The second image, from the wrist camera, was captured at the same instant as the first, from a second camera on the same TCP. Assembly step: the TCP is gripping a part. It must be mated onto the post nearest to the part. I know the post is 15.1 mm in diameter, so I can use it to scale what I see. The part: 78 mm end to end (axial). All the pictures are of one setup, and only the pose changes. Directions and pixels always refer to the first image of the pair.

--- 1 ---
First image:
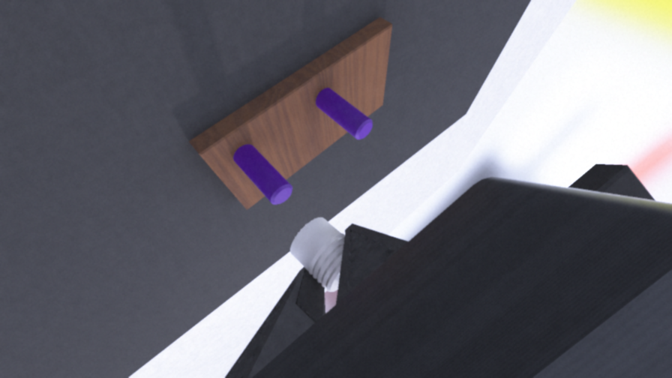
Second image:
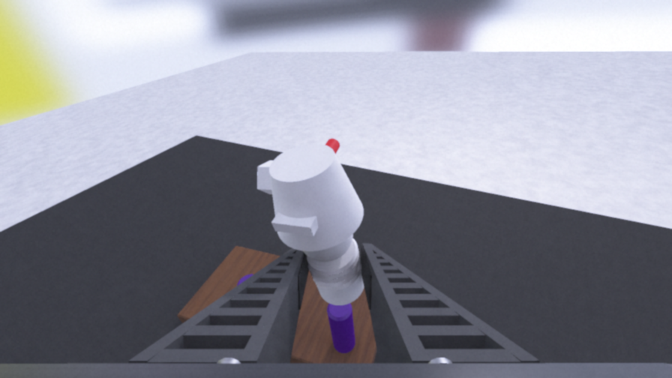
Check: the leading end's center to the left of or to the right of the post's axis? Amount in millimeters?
left, 4.7 mm
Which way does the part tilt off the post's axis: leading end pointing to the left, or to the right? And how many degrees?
left, 5.3°
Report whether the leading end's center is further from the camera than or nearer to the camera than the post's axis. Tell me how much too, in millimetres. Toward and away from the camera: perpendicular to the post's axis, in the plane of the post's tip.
nearer, 4.0 mm

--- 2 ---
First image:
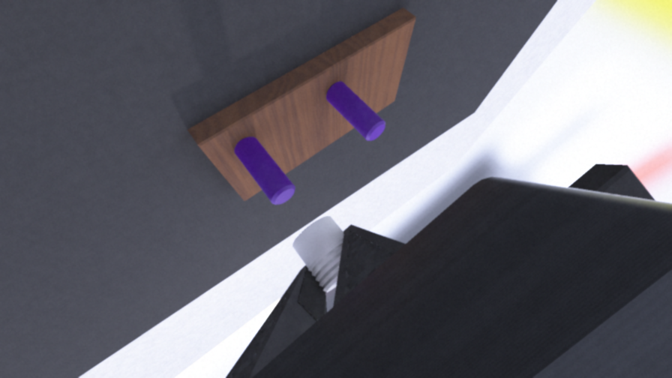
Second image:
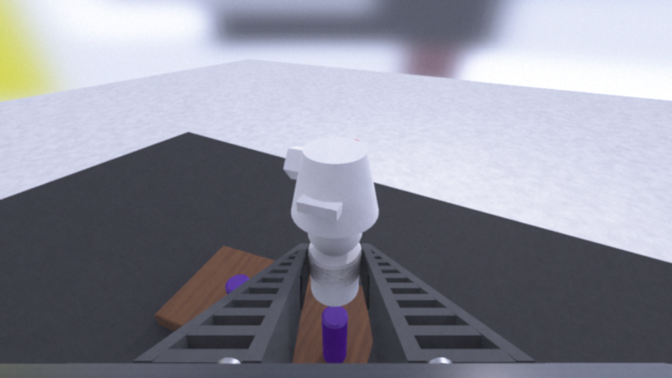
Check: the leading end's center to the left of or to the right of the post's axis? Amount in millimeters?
0.0 mm
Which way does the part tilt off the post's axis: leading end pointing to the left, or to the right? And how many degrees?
0.0°
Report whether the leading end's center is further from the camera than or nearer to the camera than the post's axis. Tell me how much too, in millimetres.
0.0 mm

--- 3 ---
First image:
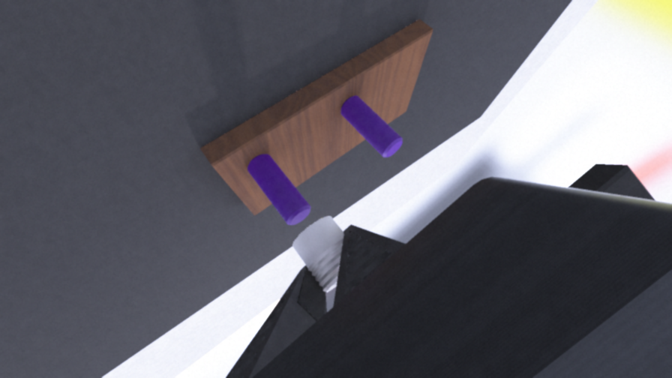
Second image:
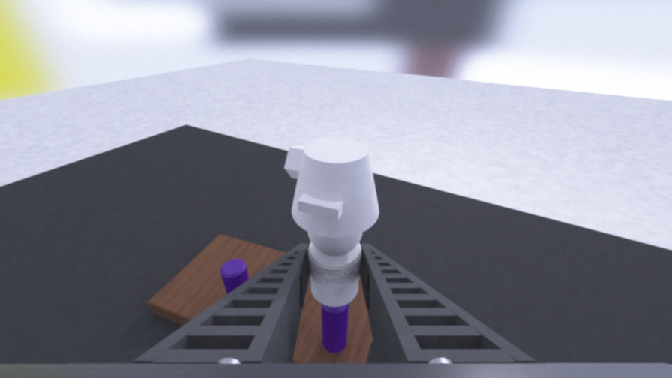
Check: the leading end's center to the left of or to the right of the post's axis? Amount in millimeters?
right, 0.2 mm
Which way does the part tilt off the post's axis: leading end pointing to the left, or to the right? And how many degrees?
right, 0.2°
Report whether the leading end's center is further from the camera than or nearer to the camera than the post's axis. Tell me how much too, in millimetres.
0.0 mm
